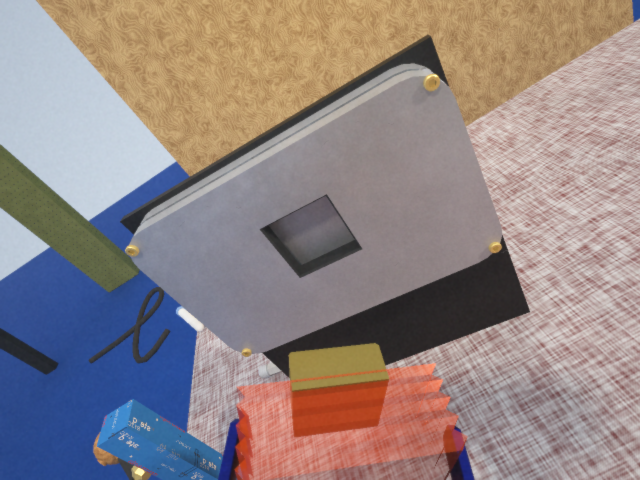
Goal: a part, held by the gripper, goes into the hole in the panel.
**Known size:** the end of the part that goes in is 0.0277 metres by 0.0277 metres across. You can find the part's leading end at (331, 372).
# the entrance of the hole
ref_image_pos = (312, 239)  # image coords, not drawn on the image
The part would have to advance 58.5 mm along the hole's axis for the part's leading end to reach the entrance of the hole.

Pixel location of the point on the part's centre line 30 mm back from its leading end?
(350, 470)

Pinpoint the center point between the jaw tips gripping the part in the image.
(344, 427)

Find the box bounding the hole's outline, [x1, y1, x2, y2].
[262, 196, 359, 276]

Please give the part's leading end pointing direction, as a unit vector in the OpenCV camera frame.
[-0.14, -0.62, 0.77]

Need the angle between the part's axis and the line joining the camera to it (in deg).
58°

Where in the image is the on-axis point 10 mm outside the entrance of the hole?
(313, 253)

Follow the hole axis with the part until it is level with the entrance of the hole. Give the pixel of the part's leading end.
(322, 259)

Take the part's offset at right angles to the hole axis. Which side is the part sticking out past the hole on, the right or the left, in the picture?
right

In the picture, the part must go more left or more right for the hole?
More left

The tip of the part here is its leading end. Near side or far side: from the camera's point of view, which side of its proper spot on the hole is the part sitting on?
Far side

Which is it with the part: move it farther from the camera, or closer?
Move it closer to the camera, 11.4 mm.

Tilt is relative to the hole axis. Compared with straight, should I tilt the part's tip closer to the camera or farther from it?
Farther from the camera.

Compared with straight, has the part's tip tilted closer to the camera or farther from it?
Closer to the camera.

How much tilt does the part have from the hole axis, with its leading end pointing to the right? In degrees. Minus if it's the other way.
-6

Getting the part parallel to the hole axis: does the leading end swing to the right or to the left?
right

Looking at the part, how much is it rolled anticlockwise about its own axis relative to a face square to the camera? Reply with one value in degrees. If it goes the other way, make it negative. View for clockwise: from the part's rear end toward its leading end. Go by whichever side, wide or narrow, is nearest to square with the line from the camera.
-9

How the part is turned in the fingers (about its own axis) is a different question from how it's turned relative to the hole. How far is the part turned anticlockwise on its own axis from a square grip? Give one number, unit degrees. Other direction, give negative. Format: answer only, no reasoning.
0

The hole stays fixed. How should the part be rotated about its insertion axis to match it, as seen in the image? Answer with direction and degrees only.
counterclockwise 31 degrees

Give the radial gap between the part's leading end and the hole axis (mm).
12.1 mm
